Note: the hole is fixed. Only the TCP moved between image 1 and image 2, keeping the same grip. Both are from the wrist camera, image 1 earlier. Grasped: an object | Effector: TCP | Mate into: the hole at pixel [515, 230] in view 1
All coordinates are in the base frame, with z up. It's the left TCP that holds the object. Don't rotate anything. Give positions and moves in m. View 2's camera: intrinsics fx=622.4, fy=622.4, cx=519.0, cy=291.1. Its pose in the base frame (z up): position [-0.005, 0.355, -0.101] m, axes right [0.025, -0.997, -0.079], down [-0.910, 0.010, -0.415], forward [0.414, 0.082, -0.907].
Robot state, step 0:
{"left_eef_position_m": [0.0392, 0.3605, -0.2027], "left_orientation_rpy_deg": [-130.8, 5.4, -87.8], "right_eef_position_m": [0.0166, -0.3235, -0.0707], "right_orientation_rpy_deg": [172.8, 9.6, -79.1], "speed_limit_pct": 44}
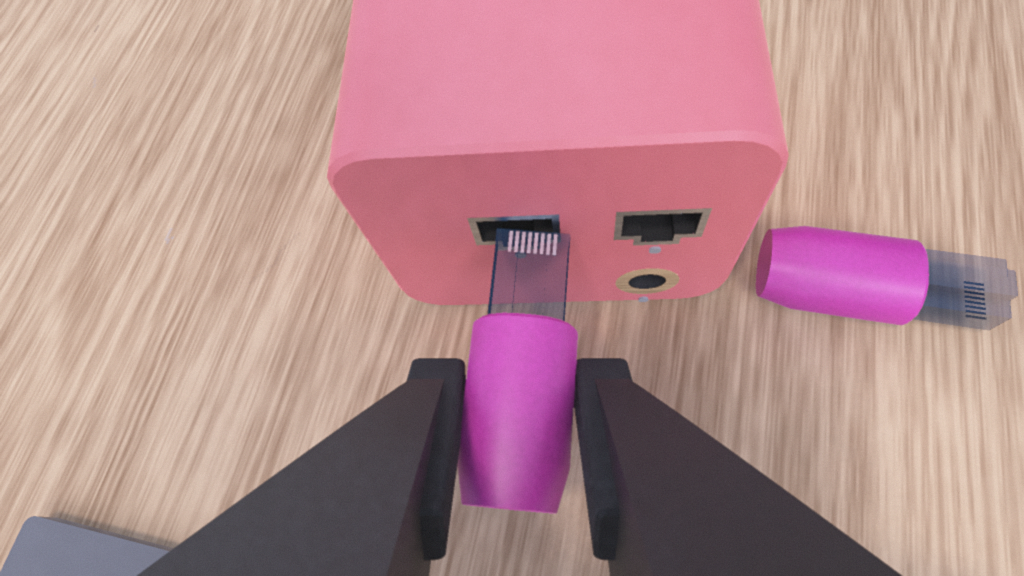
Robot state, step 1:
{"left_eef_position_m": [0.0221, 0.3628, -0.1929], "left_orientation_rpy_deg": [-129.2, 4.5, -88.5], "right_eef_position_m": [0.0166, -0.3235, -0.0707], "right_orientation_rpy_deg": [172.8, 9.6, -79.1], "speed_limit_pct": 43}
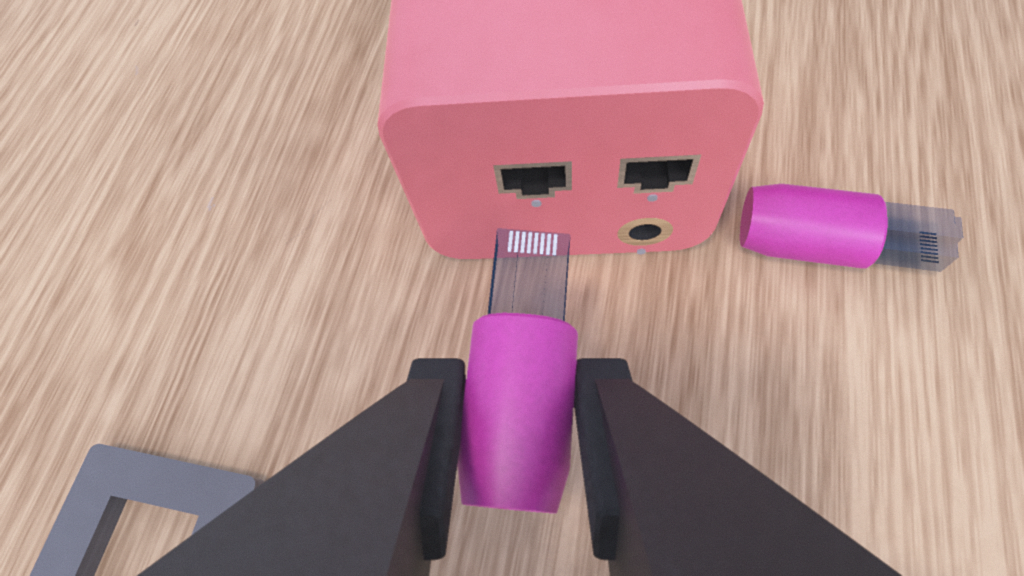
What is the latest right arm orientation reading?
[172.8, 9.6, -79.1]
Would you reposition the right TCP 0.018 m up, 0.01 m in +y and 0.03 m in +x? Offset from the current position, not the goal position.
[0.0300, 0.0100, 0.0180]
